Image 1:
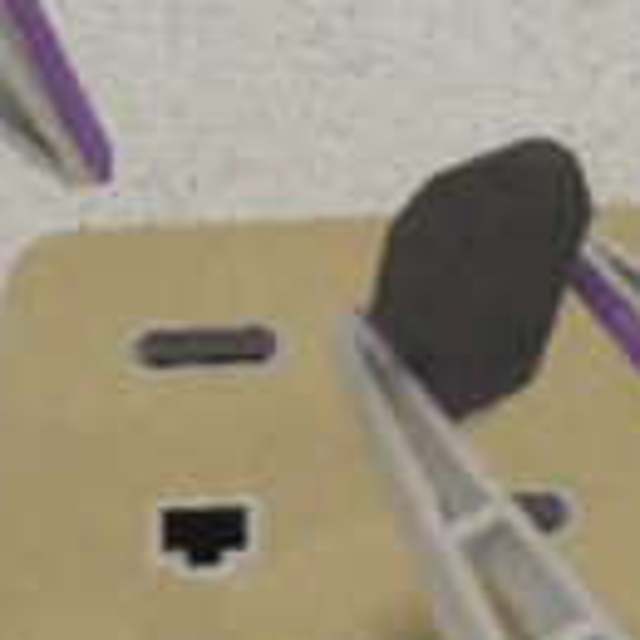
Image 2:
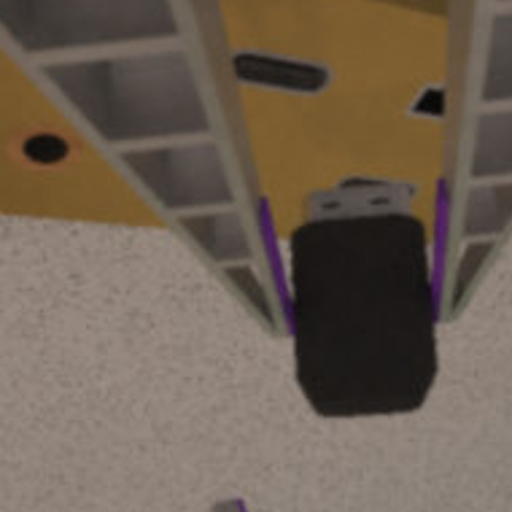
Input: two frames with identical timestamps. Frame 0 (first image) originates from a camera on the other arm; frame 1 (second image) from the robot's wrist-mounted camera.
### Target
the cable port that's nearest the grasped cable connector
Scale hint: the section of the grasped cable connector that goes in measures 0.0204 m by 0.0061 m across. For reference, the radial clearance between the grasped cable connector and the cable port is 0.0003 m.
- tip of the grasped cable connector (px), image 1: (434, 421)
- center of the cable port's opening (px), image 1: (491, 515)
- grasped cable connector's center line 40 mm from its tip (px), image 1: (498, 196)
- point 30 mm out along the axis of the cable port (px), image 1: (502, 401)
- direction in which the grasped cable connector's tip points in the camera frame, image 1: [-0.16, 0.59, 0.80]
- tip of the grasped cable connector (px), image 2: (354, 196)
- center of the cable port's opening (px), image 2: (278, 73)
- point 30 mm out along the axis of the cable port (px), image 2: (311, 202)
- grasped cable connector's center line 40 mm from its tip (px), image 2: (368, 395)
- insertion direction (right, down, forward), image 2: [-0.22, -0.92, 0.32]
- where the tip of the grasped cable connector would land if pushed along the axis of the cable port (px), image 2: (321, 72)
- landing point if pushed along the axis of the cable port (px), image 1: (430, 531)
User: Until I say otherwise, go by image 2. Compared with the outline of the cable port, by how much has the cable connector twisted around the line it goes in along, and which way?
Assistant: Anticlockwise, 31°.
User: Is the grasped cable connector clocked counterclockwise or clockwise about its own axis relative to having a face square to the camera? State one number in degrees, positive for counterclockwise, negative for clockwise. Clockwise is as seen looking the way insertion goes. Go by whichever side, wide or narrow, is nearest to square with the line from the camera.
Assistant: 1
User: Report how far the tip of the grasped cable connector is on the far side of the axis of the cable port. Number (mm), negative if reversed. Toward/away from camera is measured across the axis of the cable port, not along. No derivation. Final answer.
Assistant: 3
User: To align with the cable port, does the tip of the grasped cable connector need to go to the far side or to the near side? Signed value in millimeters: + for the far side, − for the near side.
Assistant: -3
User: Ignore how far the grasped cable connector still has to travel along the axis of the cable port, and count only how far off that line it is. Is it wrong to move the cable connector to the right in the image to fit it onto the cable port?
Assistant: Yes
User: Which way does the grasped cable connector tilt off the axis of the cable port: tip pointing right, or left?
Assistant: right
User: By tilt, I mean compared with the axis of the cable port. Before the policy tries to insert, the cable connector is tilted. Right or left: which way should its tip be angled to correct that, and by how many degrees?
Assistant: Left, 10 degrees
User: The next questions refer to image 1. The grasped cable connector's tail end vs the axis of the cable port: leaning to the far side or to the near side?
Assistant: far side
